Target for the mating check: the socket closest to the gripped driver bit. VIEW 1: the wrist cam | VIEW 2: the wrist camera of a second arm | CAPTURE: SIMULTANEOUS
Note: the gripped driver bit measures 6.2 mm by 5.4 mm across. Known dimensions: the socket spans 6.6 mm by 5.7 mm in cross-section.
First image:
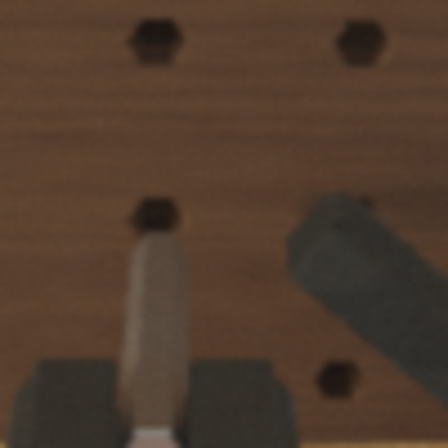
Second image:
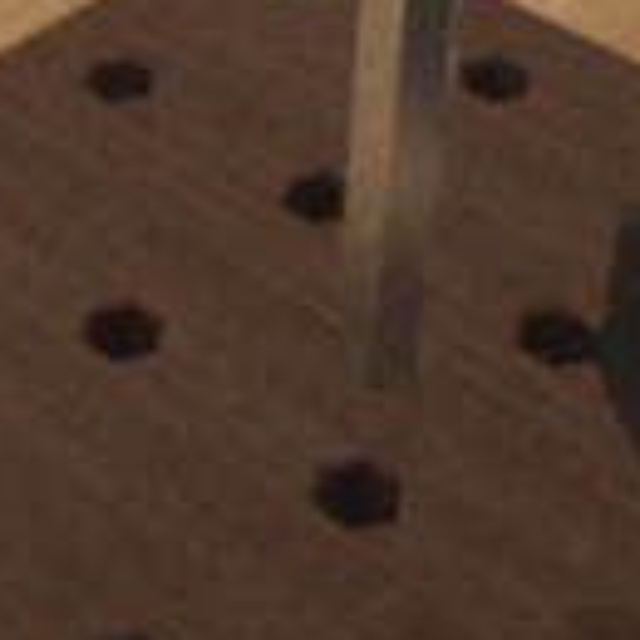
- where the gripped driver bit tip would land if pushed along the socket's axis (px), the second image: (372, 486)
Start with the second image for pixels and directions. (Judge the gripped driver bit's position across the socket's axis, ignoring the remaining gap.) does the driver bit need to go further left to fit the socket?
yes
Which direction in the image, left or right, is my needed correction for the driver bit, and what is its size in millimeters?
Left, 0.9 mm
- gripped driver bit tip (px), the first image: (160, 255)
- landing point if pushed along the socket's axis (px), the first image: (159, 212)
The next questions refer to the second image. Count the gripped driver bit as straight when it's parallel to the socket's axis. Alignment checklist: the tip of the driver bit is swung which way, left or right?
left
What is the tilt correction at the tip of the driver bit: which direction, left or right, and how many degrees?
Right, 2°
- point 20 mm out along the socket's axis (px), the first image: (157, 302)
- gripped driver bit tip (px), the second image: (377, 370)
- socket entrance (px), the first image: (157, 220)
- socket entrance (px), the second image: (358, 492)
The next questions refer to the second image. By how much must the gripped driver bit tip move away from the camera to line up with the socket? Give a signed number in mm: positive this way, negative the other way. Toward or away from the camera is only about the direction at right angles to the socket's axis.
-0.6
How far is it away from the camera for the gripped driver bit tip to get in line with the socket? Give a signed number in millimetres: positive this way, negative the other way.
-0.6
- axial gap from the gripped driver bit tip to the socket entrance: 10.9 mm
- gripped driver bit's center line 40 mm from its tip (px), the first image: (153, 429)
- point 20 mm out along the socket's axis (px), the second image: (367, 271)
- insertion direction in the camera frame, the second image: [0.08, 0.82, 0.56]
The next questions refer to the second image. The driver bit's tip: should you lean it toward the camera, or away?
away
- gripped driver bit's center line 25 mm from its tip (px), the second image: (406, 47)
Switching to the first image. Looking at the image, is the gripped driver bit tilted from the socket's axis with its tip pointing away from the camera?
yes
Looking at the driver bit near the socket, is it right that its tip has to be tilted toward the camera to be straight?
Yes
